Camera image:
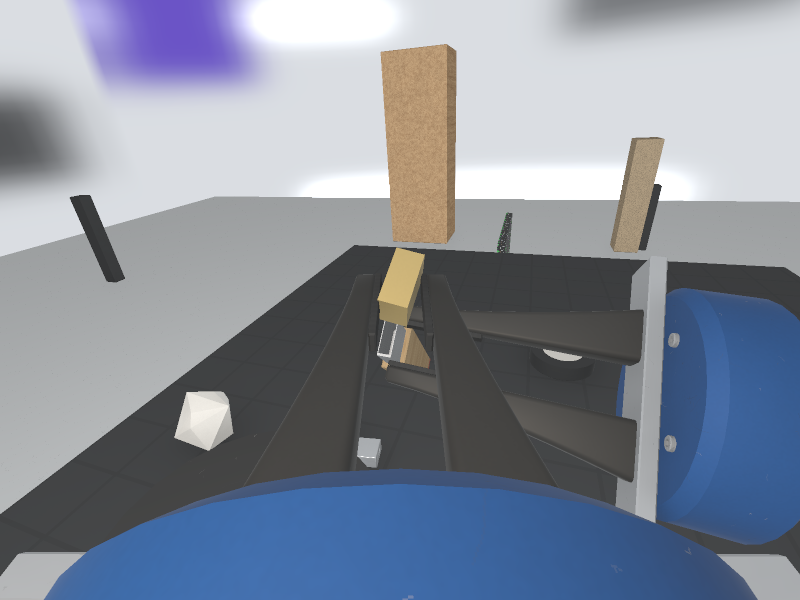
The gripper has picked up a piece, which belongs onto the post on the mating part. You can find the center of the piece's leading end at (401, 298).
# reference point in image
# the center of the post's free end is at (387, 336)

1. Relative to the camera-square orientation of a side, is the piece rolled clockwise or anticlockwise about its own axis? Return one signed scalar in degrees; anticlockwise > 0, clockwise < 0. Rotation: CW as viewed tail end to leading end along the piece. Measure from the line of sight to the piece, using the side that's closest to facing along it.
-17
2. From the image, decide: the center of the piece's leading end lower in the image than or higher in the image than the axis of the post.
Higher
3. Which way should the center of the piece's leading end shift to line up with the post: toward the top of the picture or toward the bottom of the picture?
Down
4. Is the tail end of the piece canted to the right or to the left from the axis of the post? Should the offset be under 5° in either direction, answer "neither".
Right
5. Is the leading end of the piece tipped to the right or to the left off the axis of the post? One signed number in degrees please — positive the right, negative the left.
-10
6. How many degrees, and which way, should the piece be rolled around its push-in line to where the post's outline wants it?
4° counterclockwise.
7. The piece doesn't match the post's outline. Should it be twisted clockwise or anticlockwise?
anticlockwise
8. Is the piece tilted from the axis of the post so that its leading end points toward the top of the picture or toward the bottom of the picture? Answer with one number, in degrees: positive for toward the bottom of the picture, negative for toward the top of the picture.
7
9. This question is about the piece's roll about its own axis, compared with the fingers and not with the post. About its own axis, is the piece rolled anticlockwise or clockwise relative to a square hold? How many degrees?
Clockwise, 17°
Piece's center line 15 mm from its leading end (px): (401, 278)
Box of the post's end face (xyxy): [376, 317, 398, 357]
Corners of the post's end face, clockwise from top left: (385, 317), (398, 319), (390, 357), (376, 355)
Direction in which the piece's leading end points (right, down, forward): [0.00, 0.43, 0.90]
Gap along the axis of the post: 22.9 mm
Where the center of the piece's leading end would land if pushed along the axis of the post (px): (410, 315)
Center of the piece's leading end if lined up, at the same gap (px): (375, 322)
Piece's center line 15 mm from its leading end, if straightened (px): (393, 283)
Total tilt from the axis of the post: 12°
